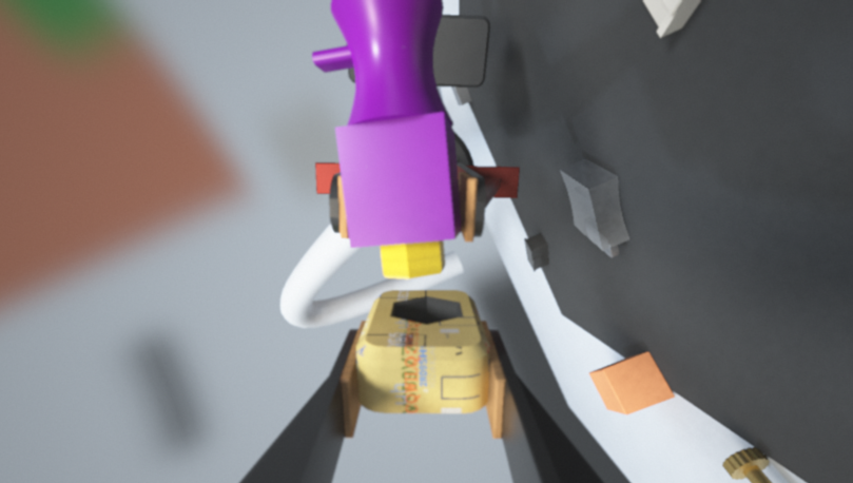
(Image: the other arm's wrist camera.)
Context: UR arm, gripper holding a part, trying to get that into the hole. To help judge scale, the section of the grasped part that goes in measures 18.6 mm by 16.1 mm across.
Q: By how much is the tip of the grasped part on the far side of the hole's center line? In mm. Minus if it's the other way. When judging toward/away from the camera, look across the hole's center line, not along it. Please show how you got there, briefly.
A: Tip at (415, 272), hole at (426, 309)
Gap along the axis ≈ 11.8 mm
Pushed straight in, it lands at (416, 312)
Its miss has a component of 2.8 px closer to the camera
Scale that way ≈ 1.24 px/mm
Offset = 2.8 / 1.24 = 2.3 mm
So: -2.3
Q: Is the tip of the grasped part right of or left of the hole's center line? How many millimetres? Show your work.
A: Tip at (415, 272), hole at (426, 309)
Gap along the axis ≈ 11.8 mm
Pushed straight in, it lands at (416, 312)
Its miss has a component of 10.7 px left
Scale that way ≈ 3.45 px/mm
Offset = 10.7 / 3.45 = 3.1 mm
So: Left, 3.1 mm
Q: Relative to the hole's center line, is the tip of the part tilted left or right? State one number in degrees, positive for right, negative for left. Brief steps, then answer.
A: Tip at (415, 272)
50 mm back along its center line: (396, 86)
If it were straight, that would be at (413, 80)
The difference has a component of 18.1 px left
At about 3.88 px/mm, that's 18.1 / 3.88 = 4.7 mm
Its tail end leans asin(4.7 / 50) = 5° that way, so its tip points right
So: +5
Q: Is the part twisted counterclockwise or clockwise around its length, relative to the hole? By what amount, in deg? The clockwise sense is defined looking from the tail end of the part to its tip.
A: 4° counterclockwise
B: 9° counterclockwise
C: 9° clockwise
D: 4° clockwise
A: C
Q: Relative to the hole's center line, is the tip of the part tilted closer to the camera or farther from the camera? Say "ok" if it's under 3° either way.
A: Closer
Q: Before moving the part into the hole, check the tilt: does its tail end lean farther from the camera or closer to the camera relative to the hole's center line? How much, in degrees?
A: Farther, 6°
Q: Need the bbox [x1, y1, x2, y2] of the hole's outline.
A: [393, 297, 459, 322]
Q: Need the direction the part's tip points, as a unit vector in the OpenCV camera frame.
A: [0.10, 0.99, 0.14]
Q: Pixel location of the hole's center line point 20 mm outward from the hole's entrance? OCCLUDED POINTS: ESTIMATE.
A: (426, 242)
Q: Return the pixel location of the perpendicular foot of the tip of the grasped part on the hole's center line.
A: (426, 270)
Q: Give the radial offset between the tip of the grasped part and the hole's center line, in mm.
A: 3.8 mm
